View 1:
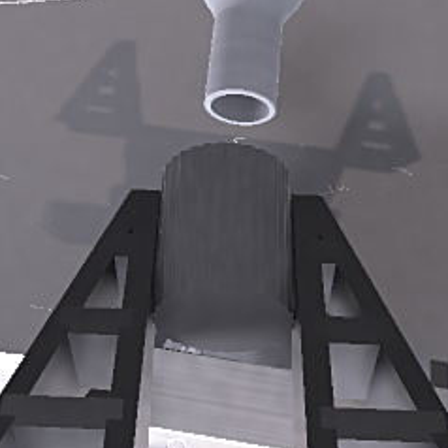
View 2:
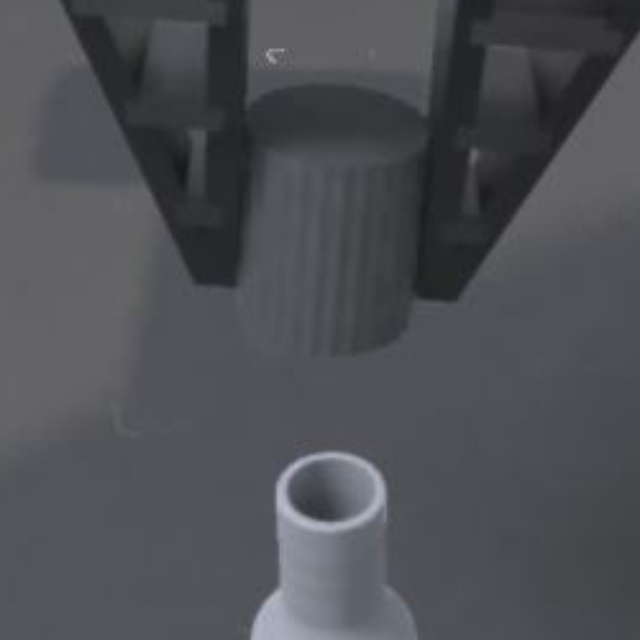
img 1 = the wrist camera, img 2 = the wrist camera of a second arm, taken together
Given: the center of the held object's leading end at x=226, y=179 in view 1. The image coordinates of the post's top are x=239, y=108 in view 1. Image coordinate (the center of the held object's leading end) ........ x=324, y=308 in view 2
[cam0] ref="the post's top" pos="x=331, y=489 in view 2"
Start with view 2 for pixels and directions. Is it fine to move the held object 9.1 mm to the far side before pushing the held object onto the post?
Not yet. That move goes the wrong way. Tilt the held object's rear end 5 degrees left and 8 degrees to the near side, pivoting on its leading end. Move the held object 9.1 mm to the near side. Then push it straight on.
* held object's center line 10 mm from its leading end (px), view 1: x=224, y=248
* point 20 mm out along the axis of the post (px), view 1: x=226, y=238
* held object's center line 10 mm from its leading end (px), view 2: x=331, y=215
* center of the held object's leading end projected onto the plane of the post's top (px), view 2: x=326, y=425
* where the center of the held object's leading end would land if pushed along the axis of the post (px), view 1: x=236, y=77
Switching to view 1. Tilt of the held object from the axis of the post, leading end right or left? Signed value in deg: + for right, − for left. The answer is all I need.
-4
